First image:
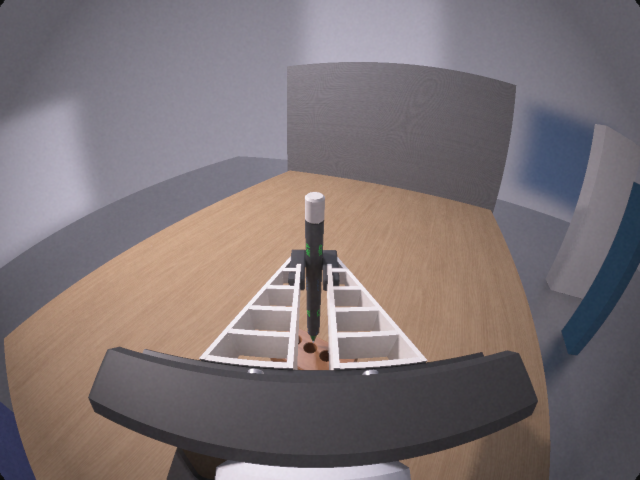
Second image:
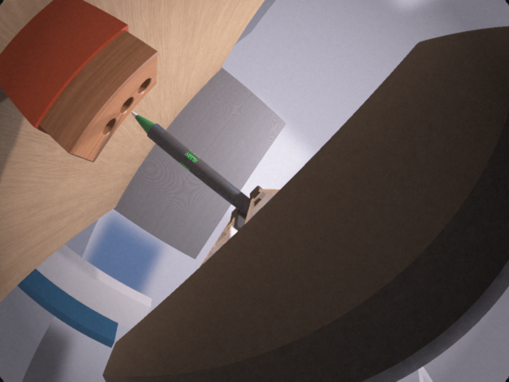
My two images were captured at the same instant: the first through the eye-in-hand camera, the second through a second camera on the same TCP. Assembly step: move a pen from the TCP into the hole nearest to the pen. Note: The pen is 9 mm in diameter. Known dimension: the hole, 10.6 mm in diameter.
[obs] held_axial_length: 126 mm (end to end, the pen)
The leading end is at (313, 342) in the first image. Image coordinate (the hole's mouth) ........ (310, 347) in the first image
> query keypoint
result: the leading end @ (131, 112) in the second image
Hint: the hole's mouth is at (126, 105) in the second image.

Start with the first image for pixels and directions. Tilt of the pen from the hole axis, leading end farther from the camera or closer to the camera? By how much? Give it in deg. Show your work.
If it were straight, the pen would be seen about 36° from end-on
It's seen about 29° from end-on
Its rear end leans 36 - 29 = 7° closer to the camera, so its leading end points farther from the camera
Answer: 7° farther
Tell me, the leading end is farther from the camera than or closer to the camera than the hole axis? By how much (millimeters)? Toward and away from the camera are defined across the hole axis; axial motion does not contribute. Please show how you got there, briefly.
The first image: leading end at (313, 342), hole at (310, 347)
The second image: leading end at (131, 112), hole at (126, 105)
Let g be the gap along the axis, d the offset away from the first image's camera, and s the offset to the right in the first image
s ≈ 2.3 mm
In the first image it looks 4.3 mm out along the axis: 0.57 g + 0.82 d - 0.01 s = 4.3
In the second image it looks 4.6 mm out along the axis: 0.92 g + 0.36 d + 0.14 s = 4.6
Solving: g = 3.6 mm, d = 2.8 mm
Answer: 2.8 mm farther
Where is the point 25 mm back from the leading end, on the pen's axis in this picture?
(313, 325)
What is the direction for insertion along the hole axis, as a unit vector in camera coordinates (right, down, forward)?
[-0.02, 0.87, 0.50]
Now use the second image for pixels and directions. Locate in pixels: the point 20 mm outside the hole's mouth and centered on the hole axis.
(153, 125)
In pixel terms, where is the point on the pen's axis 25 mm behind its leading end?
(162, 138)
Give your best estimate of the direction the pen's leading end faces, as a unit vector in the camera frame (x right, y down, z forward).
[-0.75, -0.61, -0.27]
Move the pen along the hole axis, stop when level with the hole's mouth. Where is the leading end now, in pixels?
(127, 108)
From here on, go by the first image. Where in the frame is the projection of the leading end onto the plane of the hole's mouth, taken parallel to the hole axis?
(313, 345)
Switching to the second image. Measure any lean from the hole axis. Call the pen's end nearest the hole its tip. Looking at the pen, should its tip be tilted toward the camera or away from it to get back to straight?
toward
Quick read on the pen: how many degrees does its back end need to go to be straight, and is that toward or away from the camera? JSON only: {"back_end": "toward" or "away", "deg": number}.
{"back_end": "away", "deg": 7}
